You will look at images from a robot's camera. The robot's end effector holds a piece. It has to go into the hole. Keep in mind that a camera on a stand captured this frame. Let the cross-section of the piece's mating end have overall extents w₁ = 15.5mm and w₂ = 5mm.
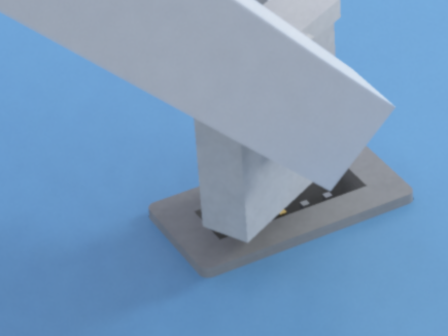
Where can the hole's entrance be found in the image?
[281, 198]

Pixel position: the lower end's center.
[272, 193]

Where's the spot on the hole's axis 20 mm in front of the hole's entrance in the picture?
[268, 17]

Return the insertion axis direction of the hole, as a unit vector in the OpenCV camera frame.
[0.02, 0.83, 0.56]

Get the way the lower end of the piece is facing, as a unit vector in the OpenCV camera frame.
[0.01, 0.82, 0.58]

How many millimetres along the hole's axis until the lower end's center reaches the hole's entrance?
1.9 mm

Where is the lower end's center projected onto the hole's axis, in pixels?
[279, 182]

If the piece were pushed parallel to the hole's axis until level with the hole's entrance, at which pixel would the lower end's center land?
[273, 210]

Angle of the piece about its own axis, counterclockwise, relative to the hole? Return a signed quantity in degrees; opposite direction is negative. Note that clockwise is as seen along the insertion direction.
27.6

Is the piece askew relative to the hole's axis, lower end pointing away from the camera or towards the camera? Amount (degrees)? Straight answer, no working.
away, 1.0 deg

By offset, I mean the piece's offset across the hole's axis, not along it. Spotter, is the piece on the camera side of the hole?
Yes

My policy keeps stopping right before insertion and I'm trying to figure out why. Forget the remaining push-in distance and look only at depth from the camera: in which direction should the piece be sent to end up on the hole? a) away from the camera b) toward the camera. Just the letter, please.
a

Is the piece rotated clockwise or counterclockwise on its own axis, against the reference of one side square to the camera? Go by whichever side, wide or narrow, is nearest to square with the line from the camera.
clockwise

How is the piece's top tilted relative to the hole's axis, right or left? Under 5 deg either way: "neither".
neither

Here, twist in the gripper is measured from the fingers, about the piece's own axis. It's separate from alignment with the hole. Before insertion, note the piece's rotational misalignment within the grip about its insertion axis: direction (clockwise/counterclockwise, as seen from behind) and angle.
Counterclockwise, 27.6°
